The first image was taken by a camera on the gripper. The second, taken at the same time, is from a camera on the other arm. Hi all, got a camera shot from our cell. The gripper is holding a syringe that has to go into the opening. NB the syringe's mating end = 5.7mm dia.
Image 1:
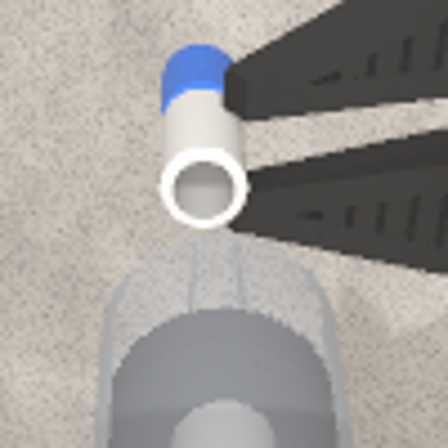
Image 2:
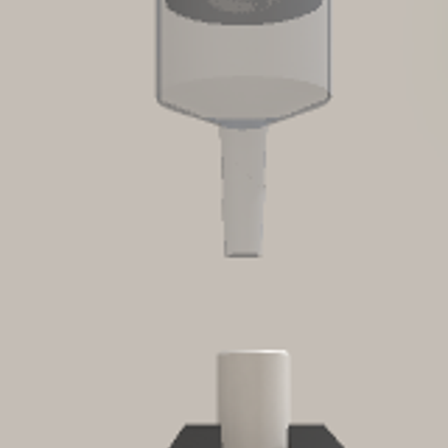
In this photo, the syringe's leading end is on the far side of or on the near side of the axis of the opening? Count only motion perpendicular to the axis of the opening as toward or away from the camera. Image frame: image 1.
Far side

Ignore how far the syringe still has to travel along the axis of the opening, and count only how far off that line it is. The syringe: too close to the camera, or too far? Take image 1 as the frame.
Too far

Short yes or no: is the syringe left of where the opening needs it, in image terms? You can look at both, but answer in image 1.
No

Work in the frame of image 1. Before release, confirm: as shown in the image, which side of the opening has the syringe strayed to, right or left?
Right
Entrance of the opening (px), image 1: [203, 190]
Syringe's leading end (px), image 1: [215, 252]
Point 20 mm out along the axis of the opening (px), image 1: [206, 278]
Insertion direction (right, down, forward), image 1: [0.00, -0.56, 0.83]
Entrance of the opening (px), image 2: [253, 351]
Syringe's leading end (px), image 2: [243, 255]
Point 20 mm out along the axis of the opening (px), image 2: [253, 187]
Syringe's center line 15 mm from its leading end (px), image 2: [243, 130]
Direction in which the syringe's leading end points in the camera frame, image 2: [0.00, 1.00, 0.07]
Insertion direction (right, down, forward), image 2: [0.00, 1.00, 0.07]
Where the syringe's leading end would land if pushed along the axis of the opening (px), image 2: [242, 350]
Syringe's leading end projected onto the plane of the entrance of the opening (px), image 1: [213, 203]
